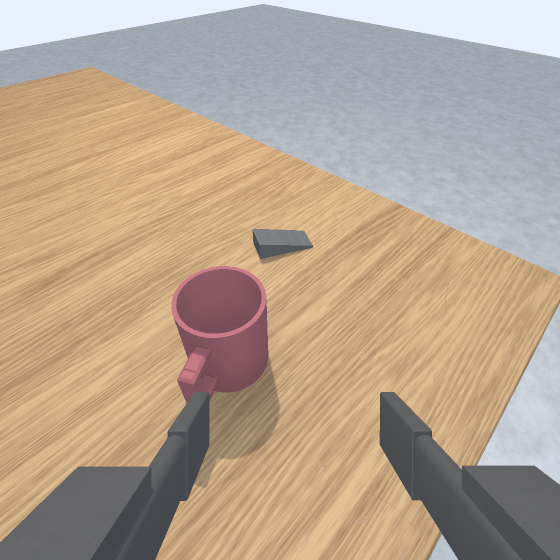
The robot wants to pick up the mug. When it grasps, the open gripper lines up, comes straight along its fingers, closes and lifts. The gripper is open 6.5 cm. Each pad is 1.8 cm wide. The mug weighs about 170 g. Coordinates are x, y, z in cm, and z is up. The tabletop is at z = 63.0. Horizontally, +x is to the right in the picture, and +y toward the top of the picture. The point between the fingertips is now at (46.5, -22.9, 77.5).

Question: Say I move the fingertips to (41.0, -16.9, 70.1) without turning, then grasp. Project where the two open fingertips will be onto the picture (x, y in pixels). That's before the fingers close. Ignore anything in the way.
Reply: (153, 373) and (253, 373)

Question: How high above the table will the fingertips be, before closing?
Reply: 7.1 cm

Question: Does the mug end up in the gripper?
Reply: No.

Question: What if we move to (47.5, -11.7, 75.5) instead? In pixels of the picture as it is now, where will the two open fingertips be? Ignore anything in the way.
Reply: (252, 257) and (353, 257)

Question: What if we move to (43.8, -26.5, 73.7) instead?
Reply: (139, 549) and (306, 549)

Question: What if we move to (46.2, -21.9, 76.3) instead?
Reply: (207, 406) and (360, 406)

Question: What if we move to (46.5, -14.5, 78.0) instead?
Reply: (229, 259) and (351, 259)
